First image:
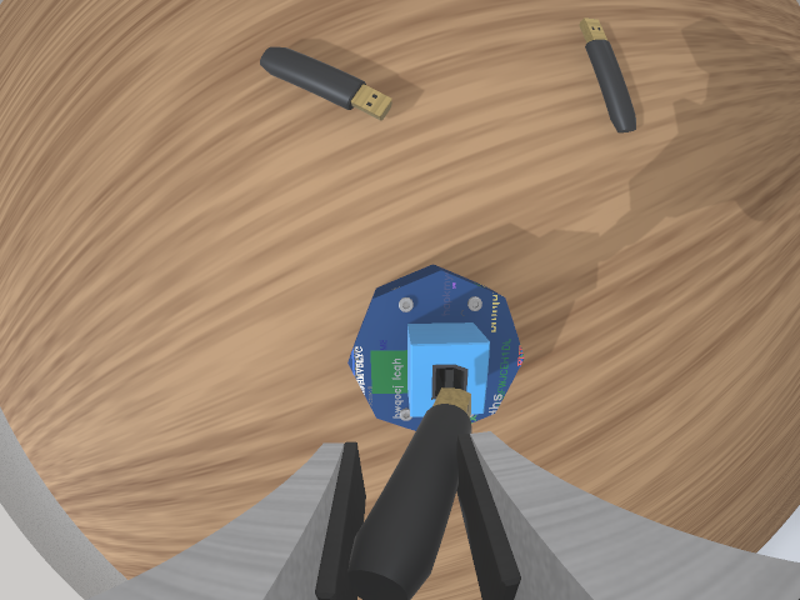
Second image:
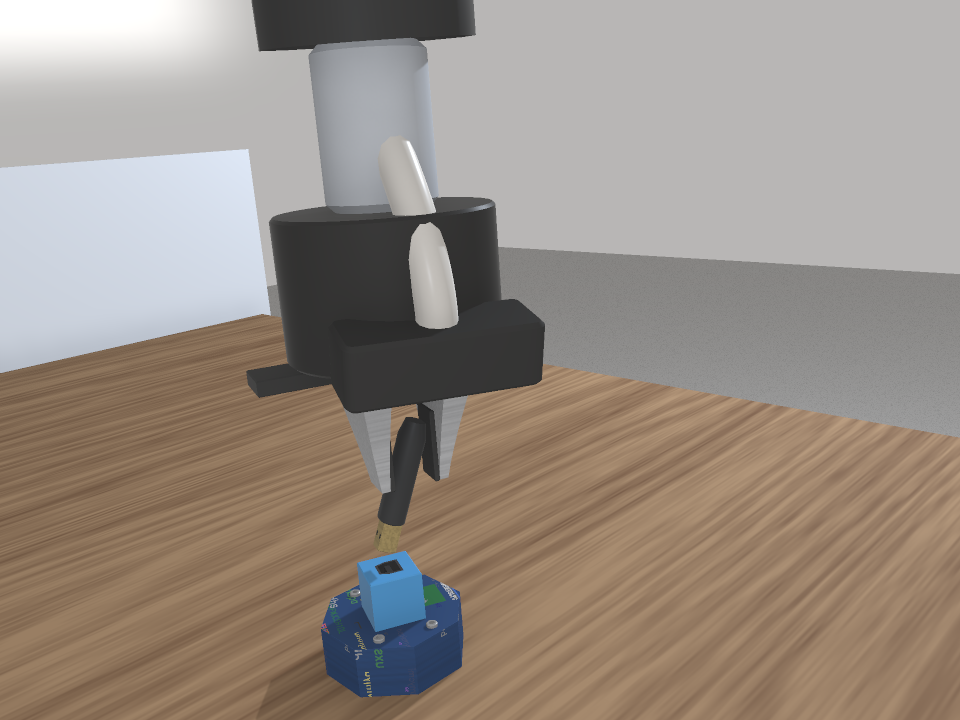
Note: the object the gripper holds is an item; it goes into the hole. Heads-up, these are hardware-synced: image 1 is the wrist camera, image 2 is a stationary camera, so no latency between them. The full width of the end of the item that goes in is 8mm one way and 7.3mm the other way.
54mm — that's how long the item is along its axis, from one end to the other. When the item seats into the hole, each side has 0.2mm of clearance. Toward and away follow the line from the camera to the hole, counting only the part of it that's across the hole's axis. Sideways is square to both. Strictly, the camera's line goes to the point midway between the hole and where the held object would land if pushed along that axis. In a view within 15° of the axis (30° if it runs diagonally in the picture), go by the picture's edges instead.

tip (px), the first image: [456, 402]
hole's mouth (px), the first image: [449, 382]
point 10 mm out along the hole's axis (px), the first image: [456, 399]
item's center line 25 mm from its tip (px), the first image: [433, 462]
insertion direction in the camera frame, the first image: [-0.02, -0.19, 0.98]
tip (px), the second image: [383, 548]
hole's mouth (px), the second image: [388, 567]
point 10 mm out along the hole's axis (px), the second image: [386, 544]
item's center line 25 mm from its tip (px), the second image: [398, 489]
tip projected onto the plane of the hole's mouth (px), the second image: [385, 565]
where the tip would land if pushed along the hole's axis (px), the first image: [451, 389]
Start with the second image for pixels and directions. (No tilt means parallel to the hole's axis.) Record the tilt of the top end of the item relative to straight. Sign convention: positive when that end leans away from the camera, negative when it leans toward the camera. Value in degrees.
4°
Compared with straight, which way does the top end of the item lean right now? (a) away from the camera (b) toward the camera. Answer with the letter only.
a
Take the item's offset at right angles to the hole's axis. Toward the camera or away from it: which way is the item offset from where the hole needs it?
Away
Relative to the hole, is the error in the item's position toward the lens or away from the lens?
Away from the lens
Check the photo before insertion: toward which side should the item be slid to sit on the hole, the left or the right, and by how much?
The right, 1 mm
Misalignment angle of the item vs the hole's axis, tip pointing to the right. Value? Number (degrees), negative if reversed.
-19
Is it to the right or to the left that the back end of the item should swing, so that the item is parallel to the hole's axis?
left
